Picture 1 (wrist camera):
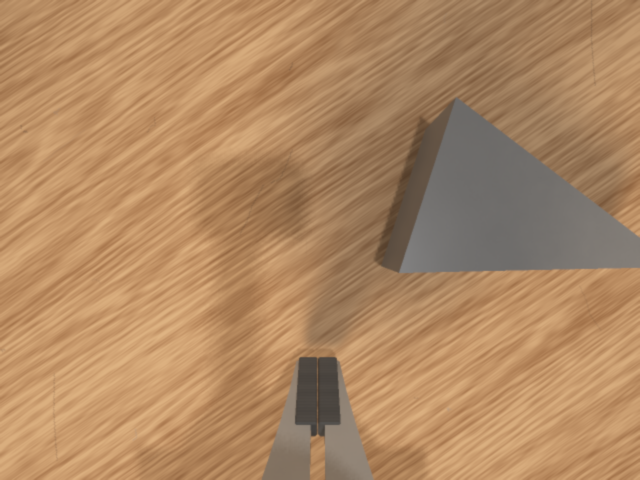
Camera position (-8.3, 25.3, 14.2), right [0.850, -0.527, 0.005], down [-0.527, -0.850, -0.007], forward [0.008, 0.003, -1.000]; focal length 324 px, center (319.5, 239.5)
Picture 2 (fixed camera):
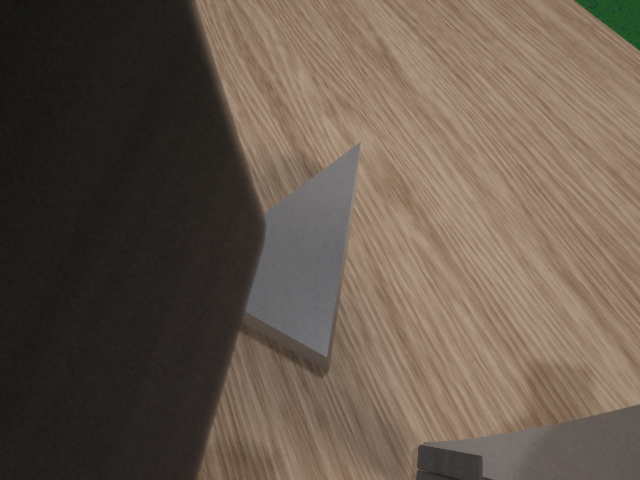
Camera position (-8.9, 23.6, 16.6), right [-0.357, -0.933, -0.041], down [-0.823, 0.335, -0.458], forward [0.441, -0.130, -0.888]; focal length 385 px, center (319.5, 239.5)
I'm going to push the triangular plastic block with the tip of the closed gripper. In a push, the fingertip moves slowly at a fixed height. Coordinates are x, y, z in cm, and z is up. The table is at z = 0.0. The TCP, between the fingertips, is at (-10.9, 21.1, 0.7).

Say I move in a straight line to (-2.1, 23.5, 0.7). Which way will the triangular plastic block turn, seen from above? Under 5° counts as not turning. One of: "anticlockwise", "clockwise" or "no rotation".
clockwise
